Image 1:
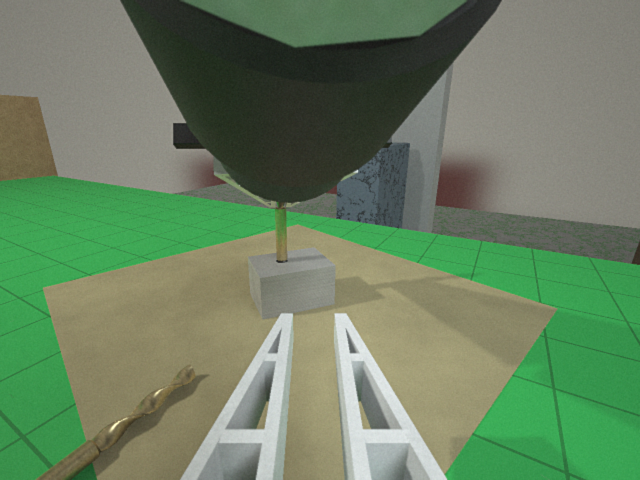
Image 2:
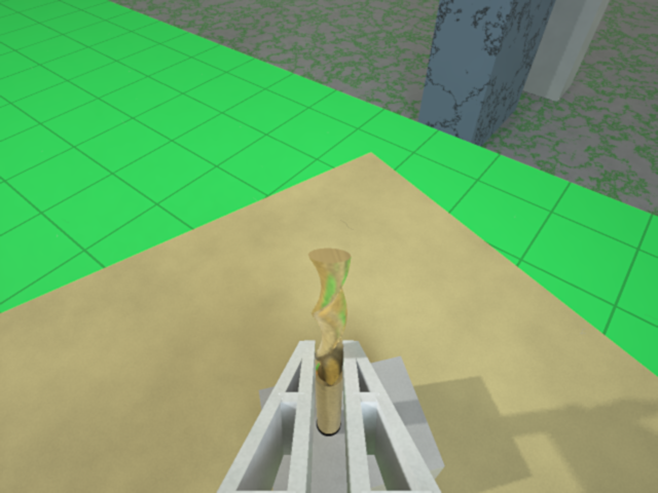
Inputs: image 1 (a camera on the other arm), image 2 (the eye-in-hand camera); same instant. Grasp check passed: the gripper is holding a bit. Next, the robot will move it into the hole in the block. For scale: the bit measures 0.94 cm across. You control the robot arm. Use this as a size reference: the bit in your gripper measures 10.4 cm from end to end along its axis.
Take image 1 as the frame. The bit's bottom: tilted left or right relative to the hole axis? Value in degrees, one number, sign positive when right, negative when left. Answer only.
0
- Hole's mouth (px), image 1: [281, 260]
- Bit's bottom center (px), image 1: [282, 259]
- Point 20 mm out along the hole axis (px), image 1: [281, 239]
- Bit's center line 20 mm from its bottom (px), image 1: [281, 237]
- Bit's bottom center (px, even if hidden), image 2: [328, 422]
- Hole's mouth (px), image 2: [328, 423]
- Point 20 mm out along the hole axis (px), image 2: [328, 404]
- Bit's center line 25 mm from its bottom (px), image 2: [329, 397]
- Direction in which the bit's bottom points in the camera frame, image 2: [0.00, 0.67, 0.75]
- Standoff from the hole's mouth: 1.1 mm
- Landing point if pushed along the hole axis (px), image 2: [328, 423]
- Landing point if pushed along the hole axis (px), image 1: [282, 260]
